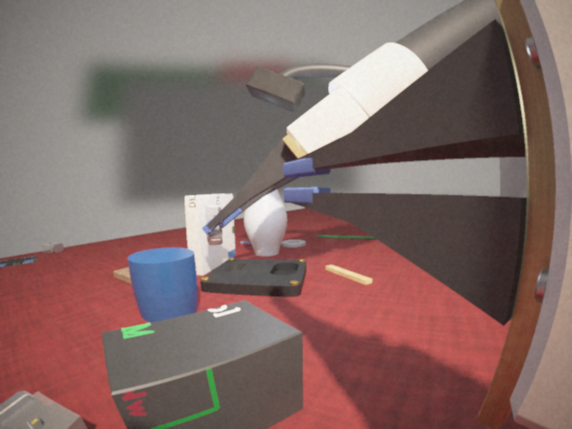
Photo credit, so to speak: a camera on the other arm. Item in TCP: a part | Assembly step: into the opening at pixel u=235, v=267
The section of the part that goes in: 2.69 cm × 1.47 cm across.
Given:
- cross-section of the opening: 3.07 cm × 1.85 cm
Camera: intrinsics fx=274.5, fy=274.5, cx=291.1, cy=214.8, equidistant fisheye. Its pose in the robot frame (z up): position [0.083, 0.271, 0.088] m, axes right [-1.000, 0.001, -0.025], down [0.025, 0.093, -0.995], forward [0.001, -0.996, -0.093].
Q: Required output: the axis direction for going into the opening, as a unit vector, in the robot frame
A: [0.00, 0.00, -1.00]
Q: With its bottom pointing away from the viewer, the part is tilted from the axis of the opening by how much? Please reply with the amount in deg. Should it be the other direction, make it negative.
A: +2
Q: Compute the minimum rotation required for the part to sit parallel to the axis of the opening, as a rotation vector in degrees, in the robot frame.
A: [2, 1, 0]
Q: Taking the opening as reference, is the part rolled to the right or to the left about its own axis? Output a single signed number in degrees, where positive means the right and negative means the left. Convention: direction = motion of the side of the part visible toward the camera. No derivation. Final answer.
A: +28
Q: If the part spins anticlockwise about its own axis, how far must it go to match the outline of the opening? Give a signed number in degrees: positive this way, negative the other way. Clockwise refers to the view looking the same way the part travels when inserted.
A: -28
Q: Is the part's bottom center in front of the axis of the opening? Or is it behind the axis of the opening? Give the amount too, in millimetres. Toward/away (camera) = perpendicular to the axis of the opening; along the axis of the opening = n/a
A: Can't tell exactly from this view: probably between 19.0 mm in front and 2.0 mm in front. A closer look or another angle would help.
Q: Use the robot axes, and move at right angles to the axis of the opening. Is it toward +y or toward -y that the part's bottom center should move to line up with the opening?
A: -y
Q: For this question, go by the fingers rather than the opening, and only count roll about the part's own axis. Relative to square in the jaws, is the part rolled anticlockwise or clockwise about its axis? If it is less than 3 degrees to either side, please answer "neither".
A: anticlockwise
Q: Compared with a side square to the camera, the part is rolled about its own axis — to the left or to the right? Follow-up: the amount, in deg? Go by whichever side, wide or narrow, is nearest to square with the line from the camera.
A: right, 5 degrees
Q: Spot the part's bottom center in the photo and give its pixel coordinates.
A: [214, 242]
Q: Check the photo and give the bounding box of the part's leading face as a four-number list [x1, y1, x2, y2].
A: [207, 239, 222, 245]
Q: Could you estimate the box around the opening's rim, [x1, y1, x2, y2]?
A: [223, 263, 245, 271]
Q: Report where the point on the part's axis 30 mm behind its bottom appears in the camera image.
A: [213, 212]
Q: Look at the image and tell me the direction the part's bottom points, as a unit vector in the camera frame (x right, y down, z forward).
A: [0.01, 0.99, 0.12]
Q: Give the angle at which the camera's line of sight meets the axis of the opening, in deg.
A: 74 degrees
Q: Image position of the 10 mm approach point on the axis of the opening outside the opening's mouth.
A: [234, 257]
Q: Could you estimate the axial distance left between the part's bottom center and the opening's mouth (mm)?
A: 28.9 mm
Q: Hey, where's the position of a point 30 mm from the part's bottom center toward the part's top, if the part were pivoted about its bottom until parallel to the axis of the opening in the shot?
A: [212, 212]
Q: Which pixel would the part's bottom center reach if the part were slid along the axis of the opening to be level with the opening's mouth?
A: [216, 270]
